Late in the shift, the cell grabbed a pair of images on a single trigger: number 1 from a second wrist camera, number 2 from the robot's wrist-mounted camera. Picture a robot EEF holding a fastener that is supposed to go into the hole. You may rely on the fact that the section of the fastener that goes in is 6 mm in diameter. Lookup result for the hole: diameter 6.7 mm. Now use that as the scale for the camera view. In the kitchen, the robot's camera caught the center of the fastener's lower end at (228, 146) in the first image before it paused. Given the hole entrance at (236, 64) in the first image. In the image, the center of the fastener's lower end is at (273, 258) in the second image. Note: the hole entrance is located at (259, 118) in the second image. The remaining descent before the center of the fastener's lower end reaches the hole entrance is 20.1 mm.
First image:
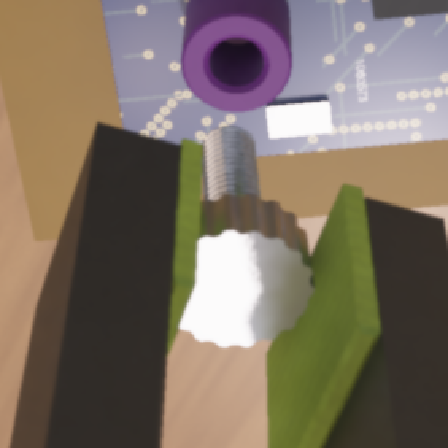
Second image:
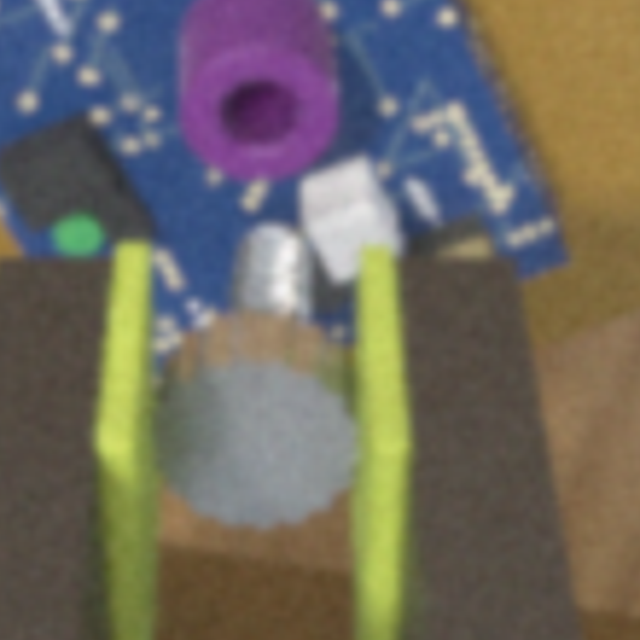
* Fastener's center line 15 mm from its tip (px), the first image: (234, 232)
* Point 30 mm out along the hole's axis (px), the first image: (232, 196)
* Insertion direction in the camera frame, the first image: [0.01, -0.49, 0.87]
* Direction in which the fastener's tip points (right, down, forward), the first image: [-0.05, -0.56, 0.83]
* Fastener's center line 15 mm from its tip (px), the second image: (261, 371)
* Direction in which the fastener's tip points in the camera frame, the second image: [0.06, -0.51, 0.86]
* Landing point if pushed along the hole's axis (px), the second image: (267, 118)
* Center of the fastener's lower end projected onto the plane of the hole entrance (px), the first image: (231, 62)

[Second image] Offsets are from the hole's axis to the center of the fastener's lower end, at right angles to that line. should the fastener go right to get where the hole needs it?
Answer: no

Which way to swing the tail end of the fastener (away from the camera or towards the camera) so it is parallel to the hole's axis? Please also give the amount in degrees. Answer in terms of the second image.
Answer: 4 deg away

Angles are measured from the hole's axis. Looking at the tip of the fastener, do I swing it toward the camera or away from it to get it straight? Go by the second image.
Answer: Toward

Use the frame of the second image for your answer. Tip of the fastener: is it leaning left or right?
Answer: Right.

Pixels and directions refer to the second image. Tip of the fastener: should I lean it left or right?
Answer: Left.

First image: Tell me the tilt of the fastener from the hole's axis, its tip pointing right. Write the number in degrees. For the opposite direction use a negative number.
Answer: -4

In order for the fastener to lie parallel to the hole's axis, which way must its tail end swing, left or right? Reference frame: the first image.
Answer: Left

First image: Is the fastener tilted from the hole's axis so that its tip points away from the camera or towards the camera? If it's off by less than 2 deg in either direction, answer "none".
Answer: Towards

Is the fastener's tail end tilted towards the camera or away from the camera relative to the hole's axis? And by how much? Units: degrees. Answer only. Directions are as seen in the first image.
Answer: 5 deg away
